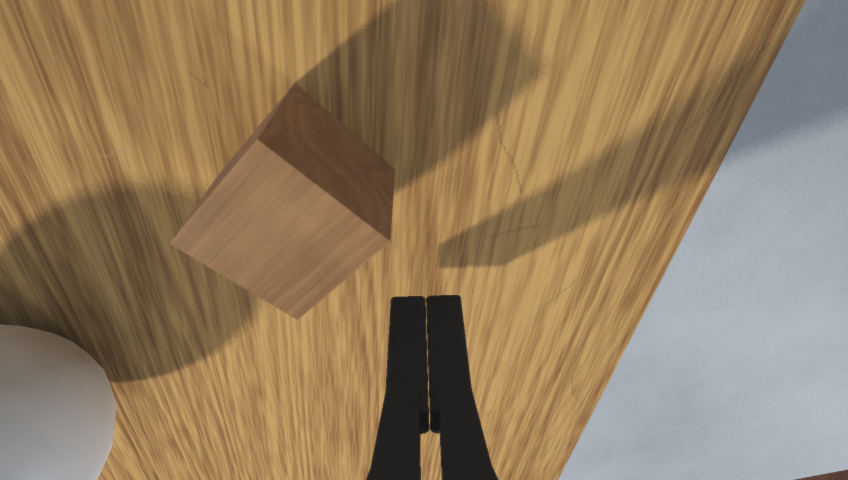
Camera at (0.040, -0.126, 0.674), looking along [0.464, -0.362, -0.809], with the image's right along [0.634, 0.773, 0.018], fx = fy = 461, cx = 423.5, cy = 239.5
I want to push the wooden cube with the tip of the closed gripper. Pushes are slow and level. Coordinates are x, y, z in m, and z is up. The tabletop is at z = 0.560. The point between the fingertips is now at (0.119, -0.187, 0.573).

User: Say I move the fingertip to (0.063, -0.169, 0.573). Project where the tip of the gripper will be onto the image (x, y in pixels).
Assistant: (335, 140)

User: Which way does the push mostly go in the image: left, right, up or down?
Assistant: up

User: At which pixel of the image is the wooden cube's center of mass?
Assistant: (296, 201)

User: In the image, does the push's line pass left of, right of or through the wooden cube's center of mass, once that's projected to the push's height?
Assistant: Right of it

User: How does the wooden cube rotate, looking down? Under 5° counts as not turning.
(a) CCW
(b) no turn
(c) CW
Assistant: a
